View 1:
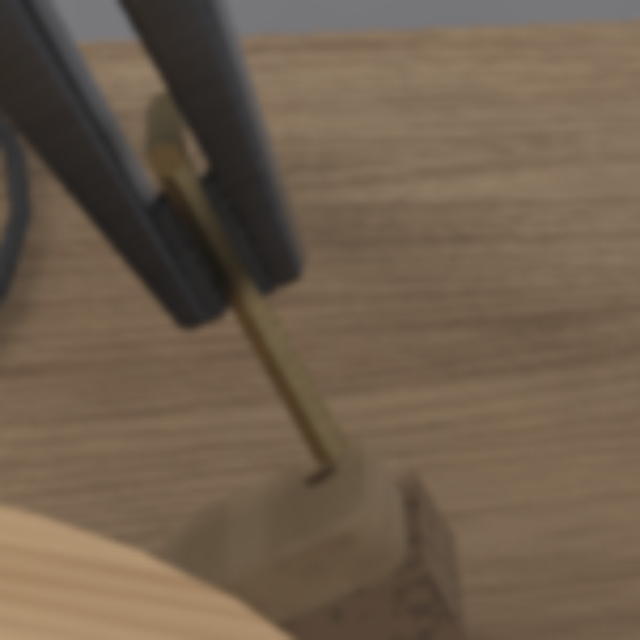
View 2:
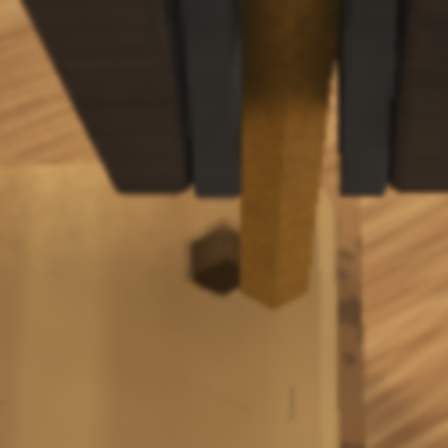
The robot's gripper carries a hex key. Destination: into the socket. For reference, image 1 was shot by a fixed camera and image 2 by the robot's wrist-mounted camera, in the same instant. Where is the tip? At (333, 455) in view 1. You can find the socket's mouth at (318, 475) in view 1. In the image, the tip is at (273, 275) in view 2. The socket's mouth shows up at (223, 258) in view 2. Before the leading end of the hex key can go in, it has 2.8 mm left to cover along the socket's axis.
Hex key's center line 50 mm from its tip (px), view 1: (167, 157)
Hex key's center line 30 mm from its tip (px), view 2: (286, 72)
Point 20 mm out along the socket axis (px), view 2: (210, 127)
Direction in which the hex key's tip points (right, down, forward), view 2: [-0.06, 0.16, 0.99]
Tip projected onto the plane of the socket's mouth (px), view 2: (274, 291)
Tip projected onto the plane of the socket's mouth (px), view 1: (342, 471)

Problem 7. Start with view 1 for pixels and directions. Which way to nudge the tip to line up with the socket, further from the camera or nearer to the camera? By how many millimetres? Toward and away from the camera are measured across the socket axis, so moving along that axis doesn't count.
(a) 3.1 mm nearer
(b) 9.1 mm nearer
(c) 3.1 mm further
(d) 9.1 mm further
c

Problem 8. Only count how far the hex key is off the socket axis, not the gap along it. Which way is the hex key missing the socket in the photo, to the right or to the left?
It's missing it to the right.

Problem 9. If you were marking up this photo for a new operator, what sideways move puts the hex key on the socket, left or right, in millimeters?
Left, 3.1 mm

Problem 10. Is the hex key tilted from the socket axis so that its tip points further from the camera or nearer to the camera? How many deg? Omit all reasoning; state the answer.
Further, 2°

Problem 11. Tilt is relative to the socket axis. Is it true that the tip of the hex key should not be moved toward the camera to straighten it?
No

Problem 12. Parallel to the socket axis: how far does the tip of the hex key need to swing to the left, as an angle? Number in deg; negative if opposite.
-1

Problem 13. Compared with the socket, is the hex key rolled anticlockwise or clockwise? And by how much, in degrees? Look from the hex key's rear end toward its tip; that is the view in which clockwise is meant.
0°
